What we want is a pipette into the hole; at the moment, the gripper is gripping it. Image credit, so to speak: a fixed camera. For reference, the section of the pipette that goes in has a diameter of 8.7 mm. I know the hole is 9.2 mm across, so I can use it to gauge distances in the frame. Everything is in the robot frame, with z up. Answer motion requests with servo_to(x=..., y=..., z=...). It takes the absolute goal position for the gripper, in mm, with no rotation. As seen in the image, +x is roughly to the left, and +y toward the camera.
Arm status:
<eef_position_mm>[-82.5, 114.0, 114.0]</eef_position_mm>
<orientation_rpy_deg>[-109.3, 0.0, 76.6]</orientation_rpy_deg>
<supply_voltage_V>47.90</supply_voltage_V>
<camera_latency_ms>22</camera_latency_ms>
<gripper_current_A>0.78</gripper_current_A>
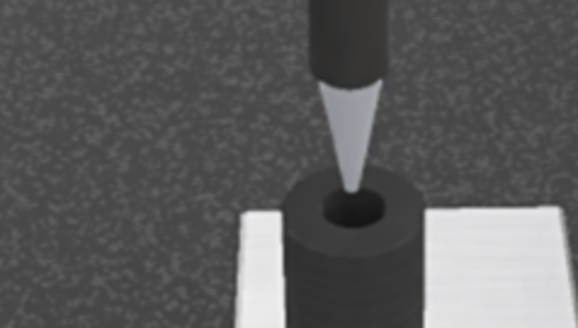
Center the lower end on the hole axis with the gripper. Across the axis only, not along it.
servo_to(x=-82.7, y=113.9, z=114.0)
